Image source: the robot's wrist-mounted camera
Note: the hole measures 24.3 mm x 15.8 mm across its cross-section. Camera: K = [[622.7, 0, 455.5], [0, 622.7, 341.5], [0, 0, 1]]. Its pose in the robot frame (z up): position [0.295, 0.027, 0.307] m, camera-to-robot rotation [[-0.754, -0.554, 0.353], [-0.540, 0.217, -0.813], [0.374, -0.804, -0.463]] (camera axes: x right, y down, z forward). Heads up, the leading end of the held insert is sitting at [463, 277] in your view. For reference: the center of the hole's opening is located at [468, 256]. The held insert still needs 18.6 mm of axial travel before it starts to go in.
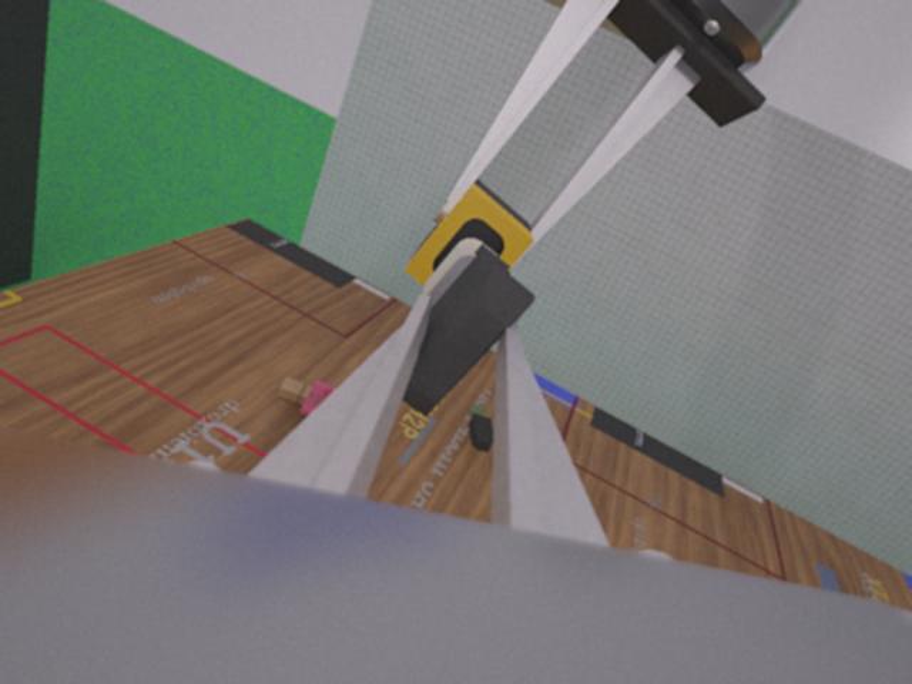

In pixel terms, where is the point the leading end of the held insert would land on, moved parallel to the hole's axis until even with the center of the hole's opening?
[466, 263]
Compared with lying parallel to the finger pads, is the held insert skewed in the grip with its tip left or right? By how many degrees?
3° left
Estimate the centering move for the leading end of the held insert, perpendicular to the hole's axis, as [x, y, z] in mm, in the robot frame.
[0.4, -0.1, 2.4]
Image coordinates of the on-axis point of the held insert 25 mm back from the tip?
[460, 308]
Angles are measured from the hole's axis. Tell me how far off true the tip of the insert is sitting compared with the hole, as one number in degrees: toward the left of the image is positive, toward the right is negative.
2°
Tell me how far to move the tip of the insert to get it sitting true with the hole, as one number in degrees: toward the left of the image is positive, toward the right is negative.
-2°
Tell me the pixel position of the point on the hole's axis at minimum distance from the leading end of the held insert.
[465, 269]
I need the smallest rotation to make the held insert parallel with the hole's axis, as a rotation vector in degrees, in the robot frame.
[3, 2, -3]
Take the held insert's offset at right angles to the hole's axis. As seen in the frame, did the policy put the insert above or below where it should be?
Below
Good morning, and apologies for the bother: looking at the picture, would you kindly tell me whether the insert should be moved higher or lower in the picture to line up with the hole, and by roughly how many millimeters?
Higher, by 2.3 mm
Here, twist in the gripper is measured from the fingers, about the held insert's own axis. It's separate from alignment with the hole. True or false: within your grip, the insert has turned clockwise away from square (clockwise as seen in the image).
True
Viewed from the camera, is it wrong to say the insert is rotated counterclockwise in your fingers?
Yes
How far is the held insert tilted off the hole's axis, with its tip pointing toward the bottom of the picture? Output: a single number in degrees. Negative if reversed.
-5
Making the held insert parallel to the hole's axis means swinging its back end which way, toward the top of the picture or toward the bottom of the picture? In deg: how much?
5° up
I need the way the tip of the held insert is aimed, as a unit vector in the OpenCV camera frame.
[0.04, -0.42, 0.91]
